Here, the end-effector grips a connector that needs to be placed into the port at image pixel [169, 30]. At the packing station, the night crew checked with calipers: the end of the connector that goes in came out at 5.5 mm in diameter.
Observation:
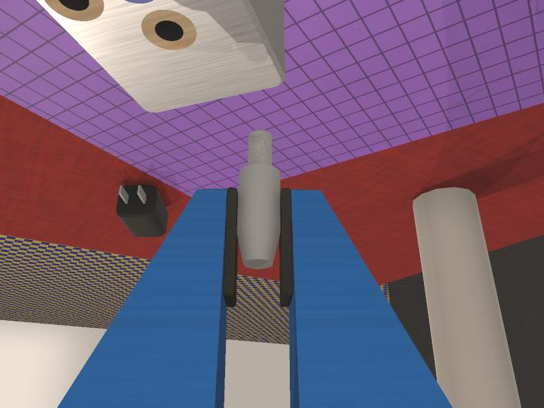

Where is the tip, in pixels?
(260, 133)
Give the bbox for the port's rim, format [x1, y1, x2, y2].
[155, 20, 183, 41]
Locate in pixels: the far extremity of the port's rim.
(169, 40)
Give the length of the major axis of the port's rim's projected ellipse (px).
29 px
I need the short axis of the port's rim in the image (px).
20 px
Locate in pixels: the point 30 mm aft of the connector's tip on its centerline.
(258, 255)
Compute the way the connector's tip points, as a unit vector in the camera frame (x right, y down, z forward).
[-0.01, -0.87, 0.49]
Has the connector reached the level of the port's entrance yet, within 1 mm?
no
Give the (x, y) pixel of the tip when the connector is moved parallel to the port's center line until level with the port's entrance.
(260, 74)
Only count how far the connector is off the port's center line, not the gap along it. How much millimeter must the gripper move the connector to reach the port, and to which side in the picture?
22.0 mm to the left
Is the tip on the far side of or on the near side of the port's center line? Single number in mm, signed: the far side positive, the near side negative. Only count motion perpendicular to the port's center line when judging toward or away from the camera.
11.5
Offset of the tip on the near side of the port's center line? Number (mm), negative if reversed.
-11.5
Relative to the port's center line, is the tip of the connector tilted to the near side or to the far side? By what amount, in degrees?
far side, 2°
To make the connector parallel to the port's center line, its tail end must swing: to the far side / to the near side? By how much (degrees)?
far side, 2°
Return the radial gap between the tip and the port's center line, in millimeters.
24.8 mm
